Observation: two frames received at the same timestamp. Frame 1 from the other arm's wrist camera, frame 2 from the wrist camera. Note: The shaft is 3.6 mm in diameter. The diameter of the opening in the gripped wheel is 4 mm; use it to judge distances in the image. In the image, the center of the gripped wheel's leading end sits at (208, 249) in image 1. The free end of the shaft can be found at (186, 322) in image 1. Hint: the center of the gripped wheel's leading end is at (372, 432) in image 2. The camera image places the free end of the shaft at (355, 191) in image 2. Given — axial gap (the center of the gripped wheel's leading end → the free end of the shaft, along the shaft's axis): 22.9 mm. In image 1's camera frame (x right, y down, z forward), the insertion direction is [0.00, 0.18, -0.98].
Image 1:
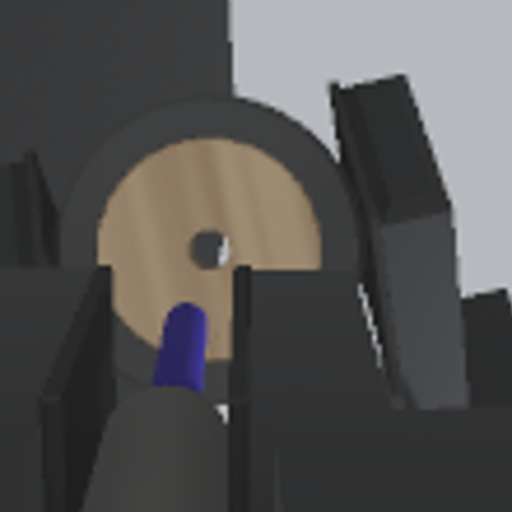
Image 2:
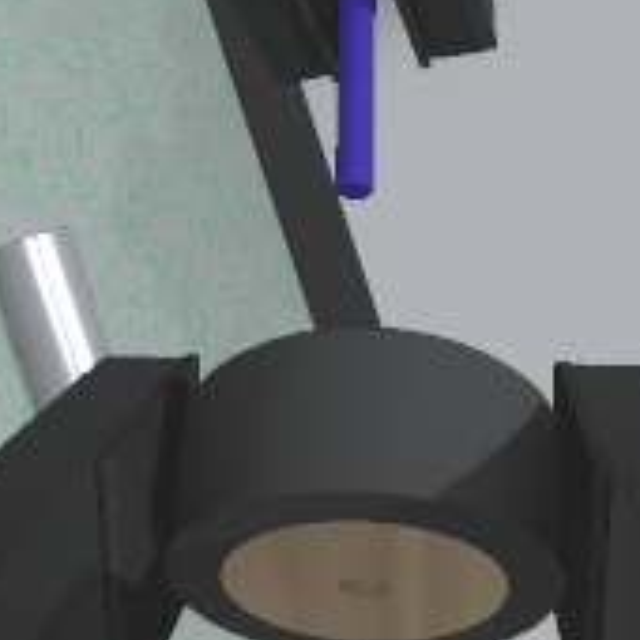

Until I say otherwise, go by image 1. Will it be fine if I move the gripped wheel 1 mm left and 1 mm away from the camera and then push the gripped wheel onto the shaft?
No. Swing the gripped wheel's rear end 11° toward the camera, pivoting on its leading end. Then make that move, and guide it straight on.
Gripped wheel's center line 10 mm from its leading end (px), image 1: (211, 248)
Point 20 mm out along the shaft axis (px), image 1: (195, 267)
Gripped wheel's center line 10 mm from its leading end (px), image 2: (366, 540)
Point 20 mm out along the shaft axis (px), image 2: (354, 397)
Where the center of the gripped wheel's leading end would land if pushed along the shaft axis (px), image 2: (371, 196)
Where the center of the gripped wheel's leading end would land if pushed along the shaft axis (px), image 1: (201, 309)
